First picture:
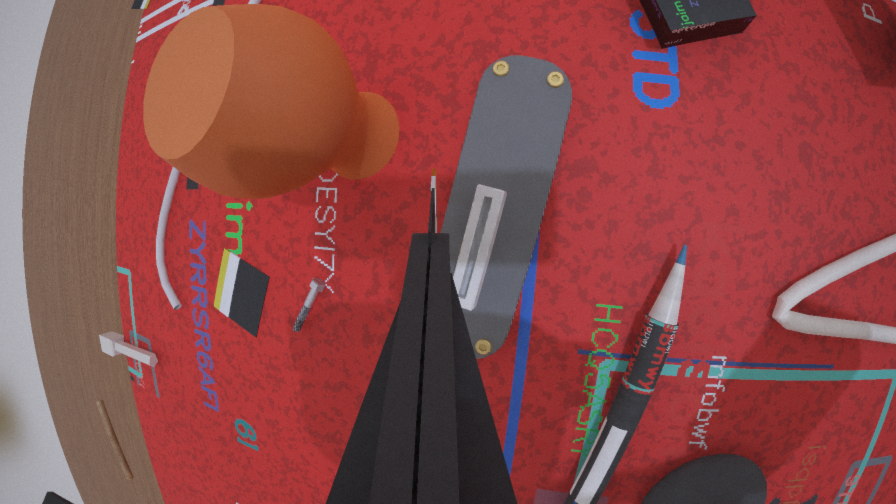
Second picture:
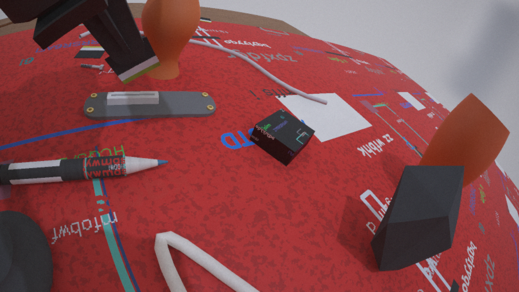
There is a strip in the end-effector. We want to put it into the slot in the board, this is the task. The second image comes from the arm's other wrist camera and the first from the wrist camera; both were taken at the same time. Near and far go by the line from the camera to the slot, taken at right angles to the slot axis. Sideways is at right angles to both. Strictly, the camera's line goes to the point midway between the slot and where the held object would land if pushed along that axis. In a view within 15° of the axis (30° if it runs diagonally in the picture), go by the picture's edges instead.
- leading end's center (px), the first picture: [435, 218]
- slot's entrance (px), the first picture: [474, 248]
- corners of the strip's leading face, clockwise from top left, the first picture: [432, 169], [436, 169], [437, 260], [434, 260]
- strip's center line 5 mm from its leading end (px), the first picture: [434, 228]
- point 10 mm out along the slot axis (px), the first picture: [464, 251]
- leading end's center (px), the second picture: [142, 74]
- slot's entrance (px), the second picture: [132, 94]
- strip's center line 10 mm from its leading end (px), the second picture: [136, 65]
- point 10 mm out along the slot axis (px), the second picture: [133, 80]
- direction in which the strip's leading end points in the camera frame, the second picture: [-0.05, 0.29, 0.96]
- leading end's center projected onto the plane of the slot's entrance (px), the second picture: [141, 86]
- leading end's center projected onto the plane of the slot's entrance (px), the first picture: [446, 217]

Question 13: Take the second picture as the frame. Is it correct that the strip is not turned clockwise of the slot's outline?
Yes

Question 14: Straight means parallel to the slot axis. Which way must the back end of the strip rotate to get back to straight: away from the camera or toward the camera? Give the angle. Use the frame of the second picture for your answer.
Away from the camera, 25°

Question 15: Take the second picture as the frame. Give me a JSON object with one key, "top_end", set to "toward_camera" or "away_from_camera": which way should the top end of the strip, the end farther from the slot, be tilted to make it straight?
{"top_end": "away_from_camera"}

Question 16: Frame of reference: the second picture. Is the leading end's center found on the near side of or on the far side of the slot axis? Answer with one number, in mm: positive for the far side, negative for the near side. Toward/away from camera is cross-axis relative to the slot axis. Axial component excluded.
+10

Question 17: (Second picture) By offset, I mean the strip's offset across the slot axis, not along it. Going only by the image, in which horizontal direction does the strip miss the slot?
Rightward

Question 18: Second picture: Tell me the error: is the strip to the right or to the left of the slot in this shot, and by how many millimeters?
To the right, 6 millimeters

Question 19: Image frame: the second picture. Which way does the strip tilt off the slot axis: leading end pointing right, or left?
right

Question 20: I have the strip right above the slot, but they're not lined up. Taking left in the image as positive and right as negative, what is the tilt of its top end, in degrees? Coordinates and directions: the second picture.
25°
